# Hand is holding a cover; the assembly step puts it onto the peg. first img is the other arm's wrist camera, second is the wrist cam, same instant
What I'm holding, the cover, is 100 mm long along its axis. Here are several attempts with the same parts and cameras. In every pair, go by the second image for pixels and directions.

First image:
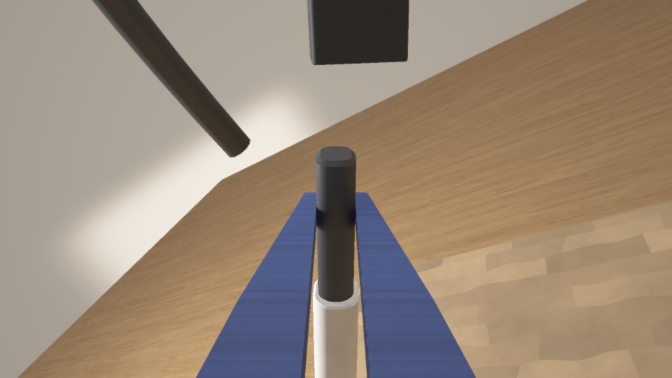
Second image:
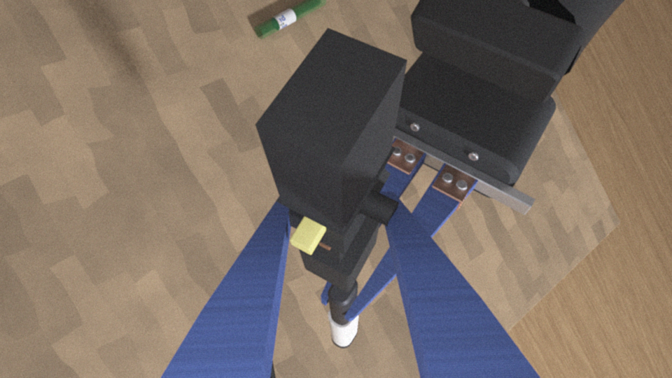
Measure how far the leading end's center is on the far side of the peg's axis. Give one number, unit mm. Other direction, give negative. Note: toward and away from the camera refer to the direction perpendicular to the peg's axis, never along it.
6.6
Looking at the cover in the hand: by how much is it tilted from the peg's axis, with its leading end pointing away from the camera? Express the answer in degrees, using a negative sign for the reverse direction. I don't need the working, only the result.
3.4
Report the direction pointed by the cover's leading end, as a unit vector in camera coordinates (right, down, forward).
[0.02, 0.43, 0.90]

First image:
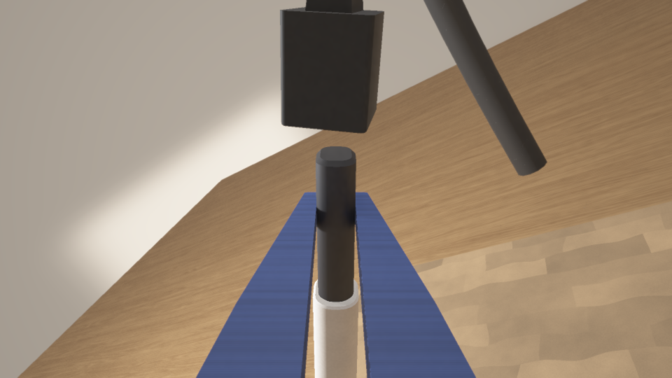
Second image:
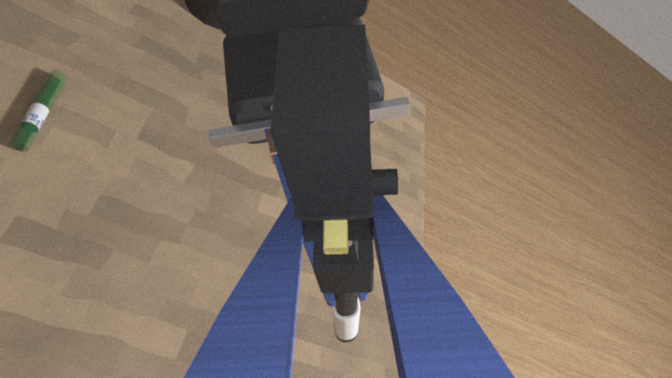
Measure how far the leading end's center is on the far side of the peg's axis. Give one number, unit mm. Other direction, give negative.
1.8
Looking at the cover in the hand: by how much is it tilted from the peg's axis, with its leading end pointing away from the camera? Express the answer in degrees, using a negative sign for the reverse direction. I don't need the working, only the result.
-0.8
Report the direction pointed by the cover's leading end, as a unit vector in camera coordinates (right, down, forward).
[0.07, 0.49, 0.87]
